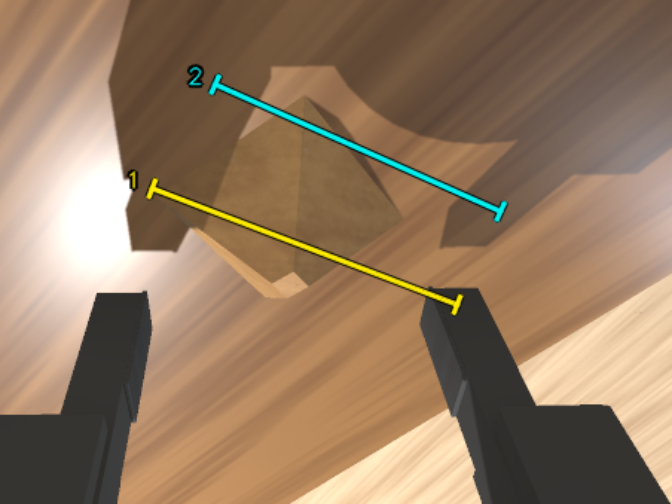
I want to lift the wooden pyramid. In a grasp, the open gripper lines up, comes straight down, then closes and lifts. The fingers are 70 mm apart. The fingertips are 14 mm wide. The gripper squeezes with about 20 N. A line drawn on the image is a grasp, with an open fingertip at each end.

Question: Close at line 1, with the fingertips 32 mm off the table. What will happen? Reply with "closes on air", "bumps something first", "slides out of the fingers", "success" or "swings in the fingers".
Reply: closes on air
